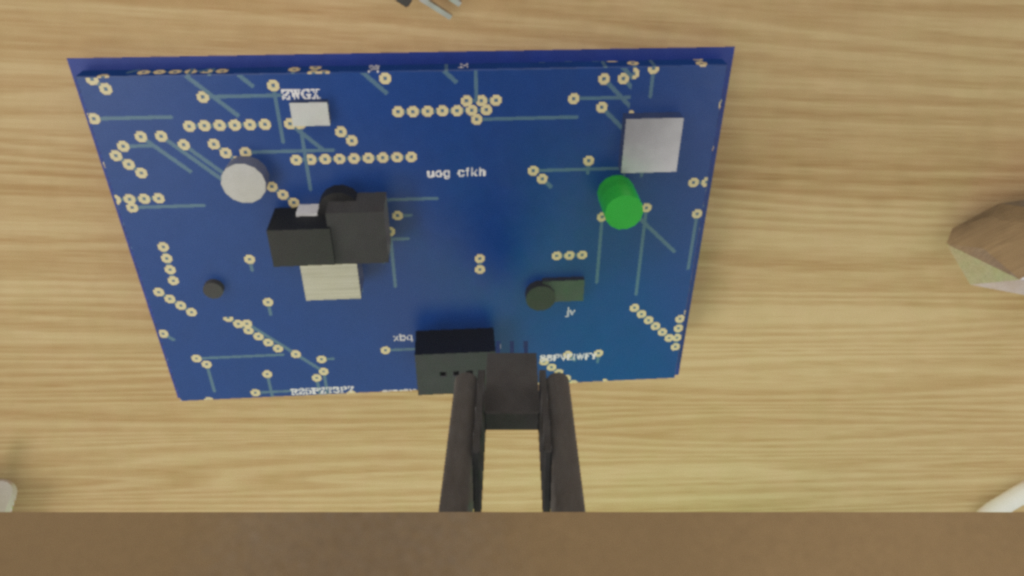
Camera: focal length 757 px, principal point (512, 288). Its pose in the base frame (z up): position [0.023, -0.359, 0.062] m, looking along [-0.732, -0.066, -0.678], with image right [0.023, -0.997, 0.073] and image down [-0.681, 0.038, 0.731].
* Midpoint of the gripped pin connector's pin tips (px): (512, 342)
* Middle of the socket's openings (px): (456, 373)
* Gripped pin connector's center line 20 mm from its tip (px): (512, 403)
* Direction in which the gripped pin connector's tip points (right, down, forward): [0.00, -0.43, 0.90]
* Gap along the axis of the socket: 1.7 mm
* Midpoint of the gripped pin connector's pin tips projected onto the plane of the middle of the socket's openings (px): (511, 336)

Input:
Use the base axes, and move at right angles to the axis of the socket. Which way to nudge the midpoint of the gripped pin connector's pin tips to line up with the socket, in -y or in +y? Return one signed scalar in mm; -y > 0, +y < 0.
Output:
-10.6

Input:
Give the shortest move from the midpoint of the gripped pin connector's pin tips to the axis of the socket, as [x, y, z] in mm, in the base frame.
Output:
[-8.2, 10.6, 1.9]

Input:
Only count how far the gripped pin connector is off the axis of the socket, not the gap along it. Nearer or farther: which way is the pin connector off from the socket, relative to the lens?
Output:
Nearer

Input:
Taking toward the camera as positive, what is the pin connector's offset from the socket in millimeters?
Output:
8.0 mm

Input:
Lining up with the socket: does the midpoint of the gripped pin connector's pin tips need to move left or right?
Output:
Left

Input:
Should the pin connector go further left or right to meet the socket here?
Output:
left

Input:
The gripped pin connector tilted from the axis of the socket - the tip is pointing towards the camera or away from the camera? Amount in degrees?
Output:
Away, 9 deg

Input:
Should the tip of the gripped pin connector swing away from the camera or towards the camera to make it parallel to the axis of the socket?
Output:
Towards

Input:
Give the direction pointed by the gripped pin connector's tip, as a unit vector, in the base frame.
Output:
[-0.37, -0.08, -0.93]

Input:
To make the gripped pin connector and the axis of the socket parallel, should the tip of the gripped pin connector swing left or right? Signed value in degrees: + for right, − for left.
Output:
-4

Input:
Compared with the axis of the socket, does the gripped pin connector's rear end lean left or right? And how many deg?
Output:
Left, 4 deg

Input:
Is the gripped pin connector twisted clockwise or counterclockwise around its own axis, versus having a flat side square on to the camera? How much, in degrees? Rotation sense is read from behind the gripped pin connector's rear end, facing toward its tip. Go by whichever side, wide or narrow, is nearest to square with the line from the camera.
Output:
0 deg
